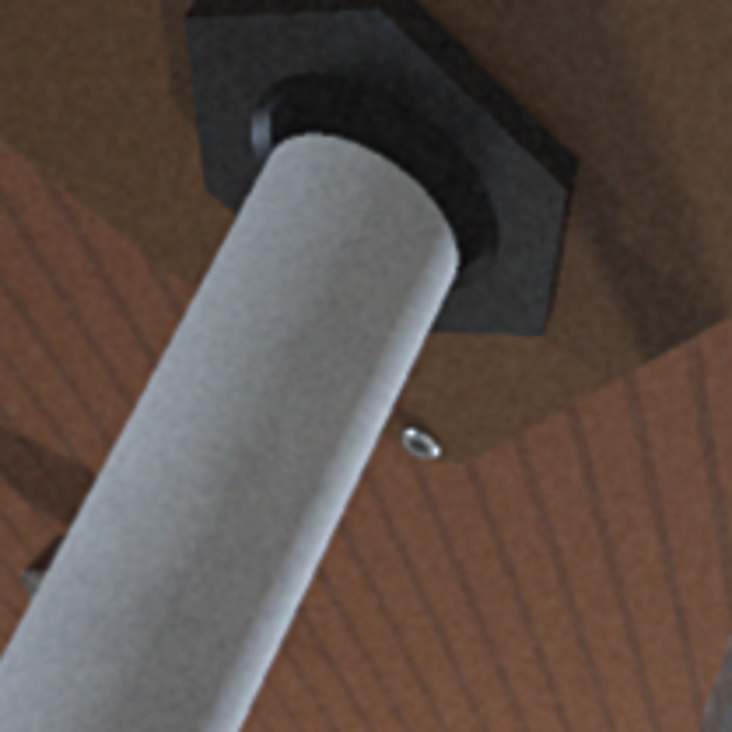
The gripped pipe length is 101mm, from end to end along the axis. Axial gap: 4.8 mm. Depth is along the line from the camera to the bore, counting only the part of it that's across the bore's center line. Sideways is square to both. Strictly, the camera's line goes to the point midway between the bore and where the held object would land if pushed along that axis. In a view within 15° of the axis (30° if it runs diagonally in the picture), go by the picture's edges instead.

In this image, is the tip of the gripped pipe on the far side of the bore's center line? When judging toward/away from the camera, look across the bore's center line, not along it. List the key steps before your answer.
Tip at (362, 221), bore at (376, 189)
Gap along the axis ≈ 4.8 mm
Pushed straight in, it lands at (382, 182)
Its miss has a component of 9.4 px to the near side
Scale that way ≈ 7.03 px/mm
Offset = 9.4 / 7.03 = 1.3 mm
Answer: No

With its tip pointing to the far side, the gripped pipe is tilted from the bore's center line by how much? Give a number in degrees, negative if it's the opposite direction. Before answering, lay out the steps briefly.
If it were straight, the gripped pipe would be seen about 53° from end-on
It's seen about 53° from end-on
Its tail end leans 53 - 53 = 0°
Answer: 0

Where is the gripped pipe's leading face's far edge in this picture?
(335, 274)

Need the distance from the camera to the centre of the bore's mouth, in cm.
17.1 cm

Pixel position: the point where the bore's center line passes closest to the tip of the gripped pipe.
(356, 229)
